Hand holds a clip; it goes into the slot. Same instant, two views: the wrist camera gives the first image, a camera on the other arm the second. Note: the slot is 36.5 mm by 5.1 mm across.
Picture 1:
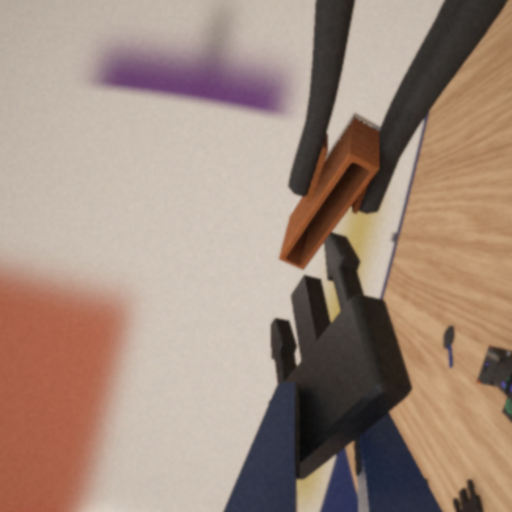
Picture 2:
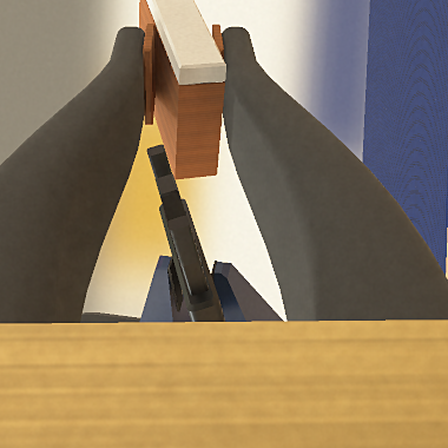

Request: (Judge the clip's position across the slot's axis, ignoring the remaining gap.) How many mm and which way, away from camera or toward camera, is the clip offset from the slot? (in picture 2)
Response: 4 mm away from the camera.
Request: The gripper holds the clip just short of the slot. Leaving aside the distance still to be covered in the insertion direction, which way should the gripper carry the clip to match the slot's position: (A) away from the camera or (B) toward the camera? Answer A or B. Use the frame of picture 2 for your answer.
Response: B
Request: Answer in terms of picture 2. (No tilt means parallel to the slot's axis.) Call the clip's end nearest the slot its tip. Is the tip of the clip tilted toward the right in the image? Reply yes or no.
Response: no
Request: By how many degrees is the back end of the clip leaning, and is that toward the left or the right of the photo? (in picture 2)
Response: 15°, toward the right.
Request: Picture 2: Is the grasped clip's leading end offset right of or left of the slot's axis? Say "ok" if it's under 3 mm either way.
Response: ok
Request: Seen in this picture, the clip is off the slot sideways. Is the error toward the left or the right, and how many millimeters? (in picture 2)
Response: Toward the left, 1 mm
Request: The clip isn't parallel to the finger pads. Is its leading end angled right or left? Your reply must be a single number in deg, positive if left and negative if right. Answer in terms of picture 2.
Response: 7
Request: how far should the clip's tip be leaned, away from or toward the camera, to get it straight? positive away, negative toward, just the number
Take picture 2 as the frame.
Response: -2°
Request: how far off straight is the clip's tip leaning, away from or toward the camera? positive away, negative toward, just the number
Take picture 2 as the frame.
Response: +2°
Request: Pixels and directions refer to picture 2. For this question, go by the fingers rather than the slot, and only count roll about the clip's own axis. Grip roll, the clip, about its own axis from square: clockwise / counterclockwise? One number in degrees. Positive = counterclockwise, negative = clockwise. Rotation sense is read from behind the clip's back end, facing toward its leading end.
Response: -26
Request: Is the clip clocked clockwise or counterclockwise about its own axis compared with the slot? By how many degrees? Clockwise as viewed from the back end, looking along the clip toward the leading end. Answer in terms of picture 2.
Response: 0 degrees
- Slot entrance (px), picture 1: [323, 218]
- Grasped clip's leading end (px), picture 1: [305, 285]
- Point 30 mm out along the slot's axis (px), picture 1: [309, 307]
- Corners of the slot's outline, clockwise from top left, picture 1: [352, 161], [370, 171], [301, 266], [284, 259]
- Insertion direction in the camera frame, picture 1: [0.09, -0.76, 0.64]
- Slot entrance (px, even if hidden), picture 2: [174, 117]
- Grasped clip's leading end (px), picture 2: [166, 183]
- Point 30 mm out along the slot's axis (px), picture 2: [169, 226]
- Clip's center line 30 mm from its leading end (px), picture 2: [195, 278]
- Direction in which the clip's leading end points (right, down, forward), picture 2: [-0.21, -0.81, -0.55]
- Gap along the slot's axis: 21 mm
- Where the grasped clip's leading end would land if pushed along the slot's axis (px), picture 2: [169, 107]
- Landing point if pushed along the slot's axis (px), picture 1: [315, 228]
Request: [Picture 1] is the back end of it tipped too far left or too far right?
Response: right
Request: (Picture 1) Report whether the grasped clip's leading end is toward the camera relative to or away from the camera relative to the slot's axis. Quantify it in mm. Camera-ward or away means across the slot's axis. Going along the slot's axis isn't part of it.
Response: Away, 4 mm
